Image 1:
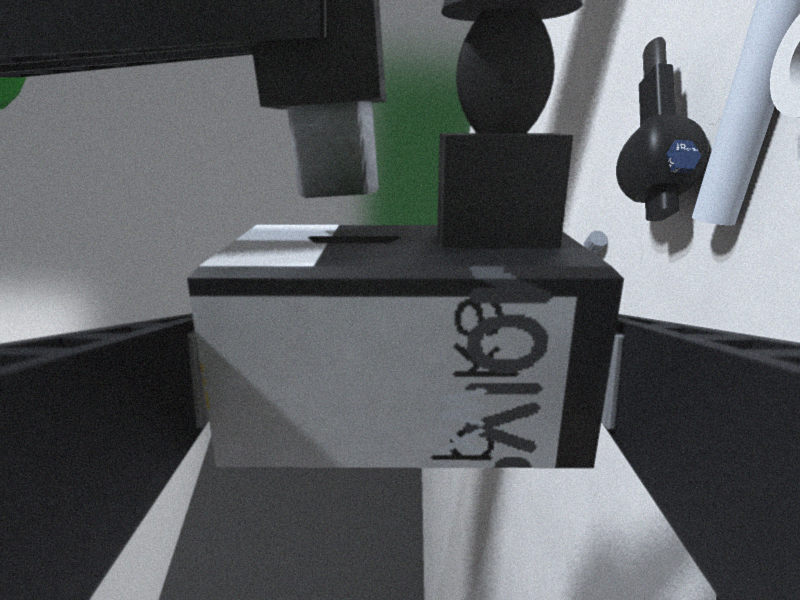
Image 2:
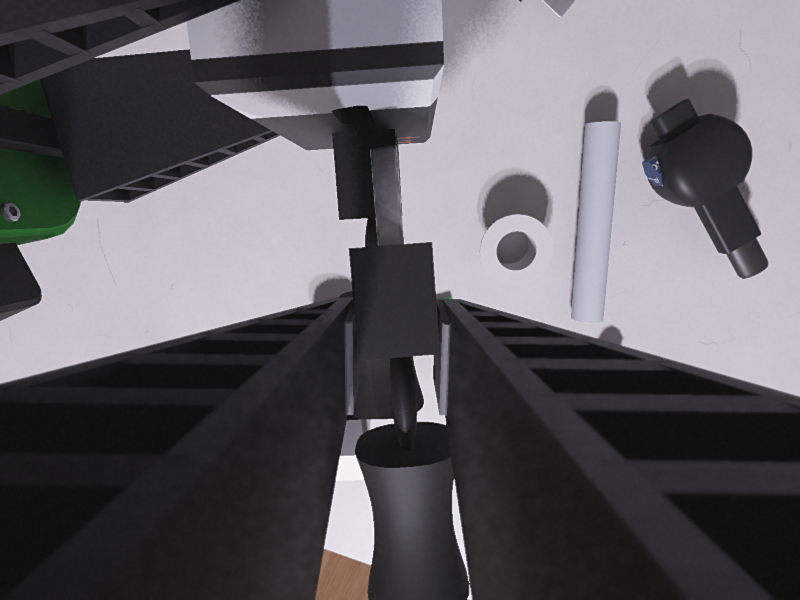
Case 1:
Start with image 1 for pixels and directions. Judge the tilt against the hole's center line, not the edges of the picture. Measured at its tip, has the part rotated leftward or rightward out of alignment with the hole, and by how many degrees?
Rightward, 4°

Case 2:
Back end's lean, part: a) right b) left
b

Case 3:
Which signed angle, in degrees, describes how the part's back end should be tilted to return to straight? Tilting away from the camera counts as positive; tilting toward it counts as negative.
-2°

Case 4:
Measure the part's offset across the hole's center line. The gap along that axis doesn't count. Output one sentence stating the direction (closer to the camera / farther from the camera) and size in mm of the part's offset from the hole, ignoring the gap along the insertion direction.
The part is 6.0 mm farther from the camera.

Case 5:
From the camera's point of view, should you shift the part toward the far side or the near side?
The near side

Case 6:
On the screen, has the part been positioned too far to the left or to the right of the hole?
It has been positioned too far to the left.

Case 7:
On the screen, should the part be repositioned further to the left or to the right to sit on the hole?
It should be repositioned further to the right.
